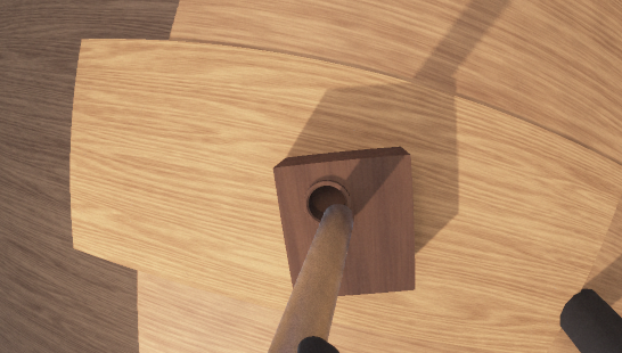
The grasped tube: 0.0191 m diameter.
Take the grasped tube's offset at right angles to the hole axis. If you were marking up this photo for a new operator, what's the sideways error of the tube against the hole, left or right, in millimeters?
Right, 8.7 mm

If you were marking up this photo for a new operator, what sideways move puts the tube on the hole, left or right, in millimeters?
Left, 8.7 mm

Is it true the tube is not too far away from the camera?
No

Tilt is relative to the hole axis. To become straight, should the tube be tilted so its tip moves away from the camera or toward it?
It should be tilted so its tip moves away from the camera.

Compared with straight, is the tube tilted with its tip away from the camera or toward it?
It's tilted with its tip toward the camera.

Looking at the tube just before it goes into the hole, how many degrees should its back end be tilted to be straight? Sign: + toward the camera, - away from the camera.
+8°

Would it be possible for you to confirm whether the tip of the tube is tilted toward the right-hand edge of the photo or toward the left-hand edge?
It is tilted toward the right-hand edge.

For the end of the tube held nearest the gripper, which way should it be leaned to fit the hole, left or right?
right

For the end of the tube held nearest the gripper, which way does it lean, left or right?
left
